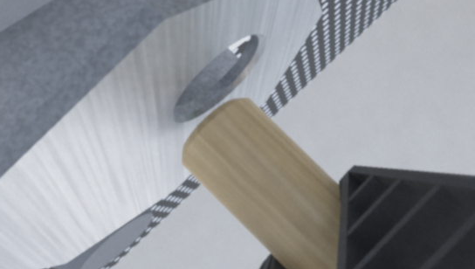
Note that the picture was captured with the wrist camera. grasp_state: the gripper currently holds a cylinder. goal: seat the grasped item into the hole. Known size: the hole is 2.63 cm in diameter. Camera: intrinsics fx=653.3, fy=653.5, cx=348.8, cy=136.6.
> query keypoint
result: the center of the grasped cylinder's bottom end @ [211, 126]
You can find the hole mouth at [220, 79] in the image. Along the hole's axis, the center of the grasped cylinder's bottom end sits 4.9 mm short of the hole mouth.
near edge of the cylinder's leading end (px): [203, 119]
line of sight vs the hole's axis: 73°
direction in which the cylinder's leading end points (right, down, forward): [-0.72, -0.69, 0.10]
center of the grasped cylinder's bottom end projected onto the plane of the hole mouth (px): [197, 111]
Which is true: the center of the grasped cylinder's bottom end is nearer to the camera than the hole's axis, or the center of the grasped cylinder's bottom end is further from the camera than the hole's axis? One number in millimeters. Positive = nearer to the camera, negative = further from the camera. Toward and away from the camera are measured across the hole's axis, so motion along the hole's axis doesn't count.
-6.8
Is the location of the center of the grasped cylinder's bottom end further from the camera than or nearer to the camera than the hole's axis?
further
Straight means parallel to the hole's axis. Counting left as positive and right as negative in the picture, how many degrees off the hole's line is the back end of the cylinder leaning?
-2°
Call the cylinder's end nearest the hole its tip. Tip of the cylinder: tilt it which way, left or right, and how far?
2° to the right
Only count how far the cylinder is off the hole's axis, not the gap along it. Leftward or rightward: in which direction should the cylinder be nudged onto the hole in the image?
Rightward
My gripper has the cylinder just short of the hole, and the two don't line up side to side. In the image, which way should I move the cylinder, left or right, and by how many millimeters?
Right, 9.3 mm
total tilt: 2°
